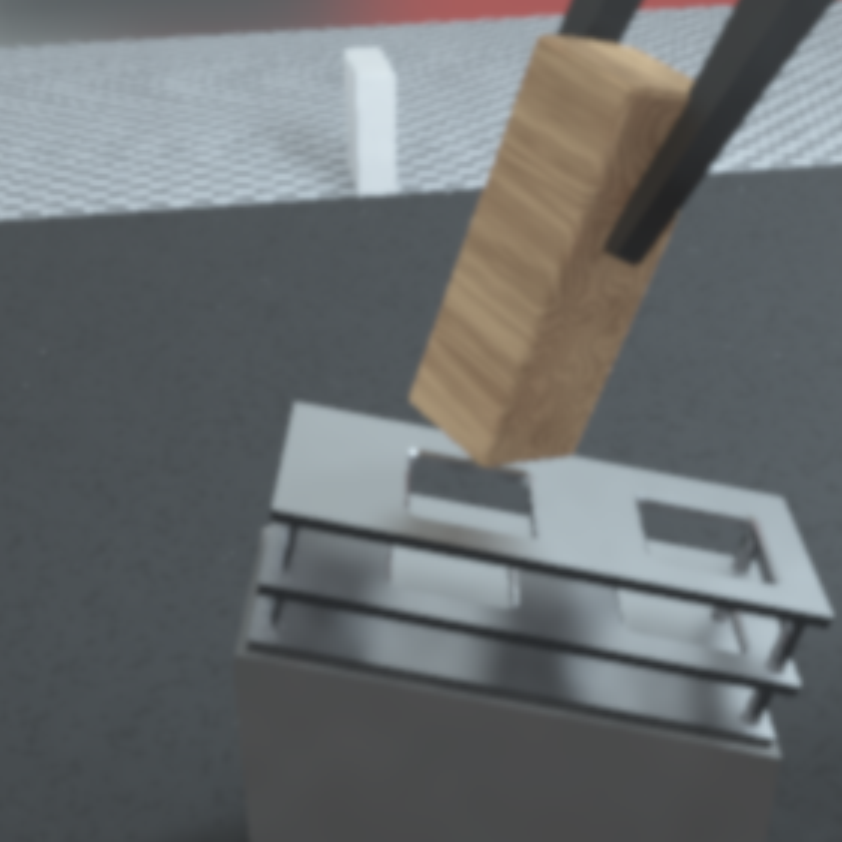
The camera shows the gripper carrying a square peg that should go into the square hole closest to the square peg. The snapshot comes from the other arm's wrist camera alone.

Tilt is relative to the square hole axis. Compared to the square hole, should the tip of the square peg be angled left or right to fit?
Right.

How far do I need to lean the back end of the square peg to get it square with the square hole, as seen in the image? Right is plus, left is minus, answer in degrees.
-5.5°
